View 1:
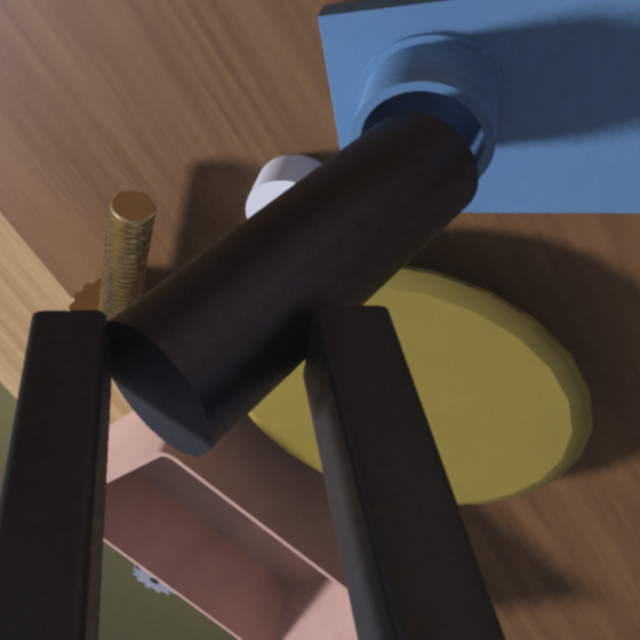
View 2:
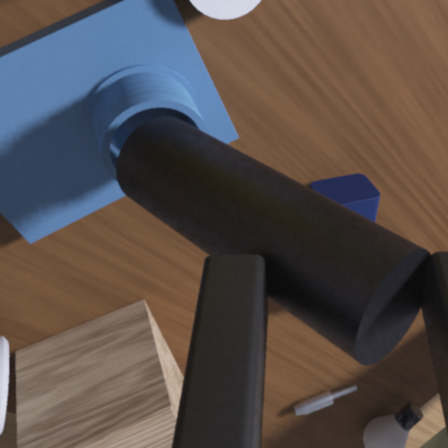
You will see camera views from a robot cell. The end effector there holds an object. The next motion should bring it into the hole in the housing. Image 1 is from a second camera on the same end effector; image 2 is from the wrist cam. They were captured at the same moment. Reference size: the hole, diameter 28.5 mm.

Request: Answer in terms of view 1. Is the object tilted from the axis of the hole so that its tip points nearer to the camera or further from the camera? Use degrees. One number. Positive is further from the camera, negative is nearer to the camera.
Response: -1
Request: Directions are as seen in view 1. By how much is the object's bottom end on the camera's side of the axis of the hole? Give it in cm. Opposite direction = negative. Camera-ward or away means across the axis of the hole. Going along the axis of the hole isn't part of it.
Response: -0.09
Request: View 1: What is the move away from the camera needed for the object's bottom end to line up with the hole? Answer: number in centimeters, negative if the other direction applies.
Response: -0.09
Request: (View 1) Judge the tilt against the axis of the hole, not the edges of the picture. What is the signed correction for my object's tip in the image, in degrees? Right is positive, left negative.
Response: -24°
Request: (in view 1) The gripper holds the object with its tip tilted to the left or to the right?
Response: The tip is tilted to the right.
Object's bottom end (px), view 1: [420, 165]
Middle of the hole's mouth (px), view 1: [420, 143]
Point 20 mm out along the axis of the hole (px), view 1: [409, 190]
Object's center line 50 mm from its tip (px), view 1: [287, 276]
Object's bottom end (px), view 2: [158, 160]
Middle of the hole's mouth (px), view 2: [157, 148]
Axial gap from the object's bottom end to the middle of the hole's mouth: 0.81 cm
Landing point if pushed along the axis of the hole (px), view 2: [153, 146]
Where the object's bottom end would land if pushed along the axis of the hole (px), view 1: [424, 146]
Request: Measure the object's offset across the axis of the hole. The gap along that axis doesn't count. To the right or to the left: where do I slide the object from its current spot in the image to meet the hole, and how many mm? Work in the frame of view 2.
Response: To the right, 1.1 mm
